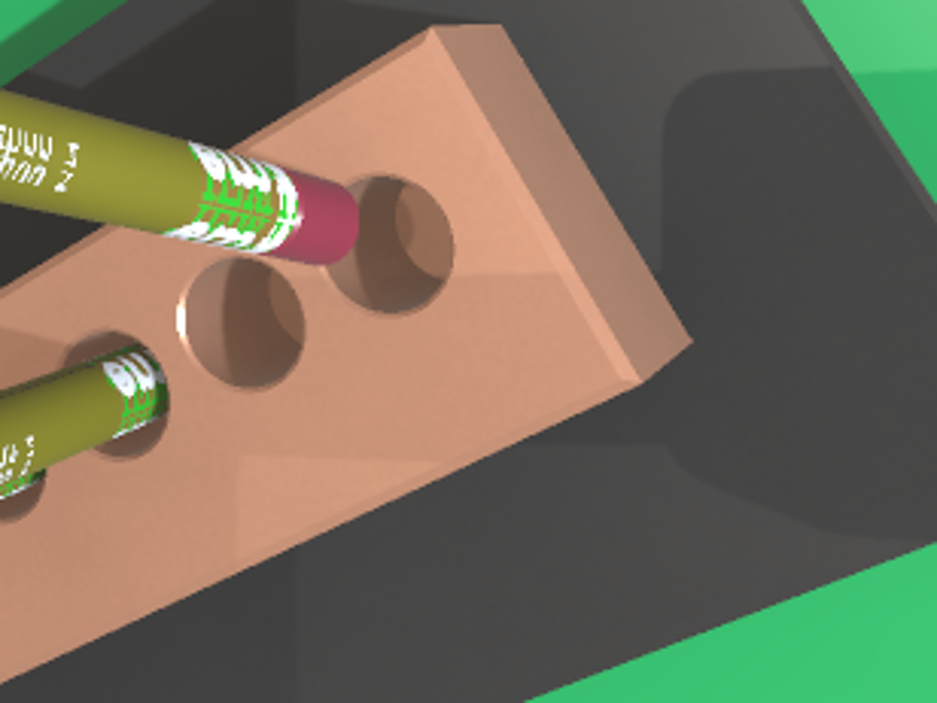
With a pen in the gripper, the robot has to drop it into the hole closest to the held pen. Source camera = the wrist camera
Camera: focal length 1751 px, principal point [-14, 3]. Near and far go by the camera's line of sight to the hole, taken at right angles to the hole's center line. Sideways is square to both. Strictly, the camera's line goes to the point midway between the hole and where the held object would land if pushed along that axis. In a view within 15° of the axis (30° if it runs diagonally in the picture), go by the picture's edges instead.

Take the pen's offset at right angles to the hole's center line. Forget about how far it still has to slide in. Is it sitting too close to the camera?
No
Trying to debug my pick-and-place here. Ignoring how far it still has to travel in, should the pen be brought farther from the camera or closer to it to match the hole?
Closer
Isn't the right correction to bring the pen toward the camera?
Yes
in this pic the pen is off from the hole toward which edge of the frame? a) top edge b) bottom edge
a
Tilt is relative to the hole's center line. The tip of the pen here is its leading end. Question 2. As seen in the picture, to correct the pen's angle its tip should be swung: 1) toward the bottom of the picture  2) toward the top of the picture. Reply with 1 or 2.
2
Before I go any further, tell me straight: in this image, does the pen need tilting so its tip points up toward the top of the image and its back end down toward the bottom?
Yes
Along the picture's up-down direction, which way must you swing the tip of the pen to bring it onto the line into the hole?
Upward
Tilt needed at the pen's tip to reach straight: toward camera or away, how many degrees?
Away, 4°
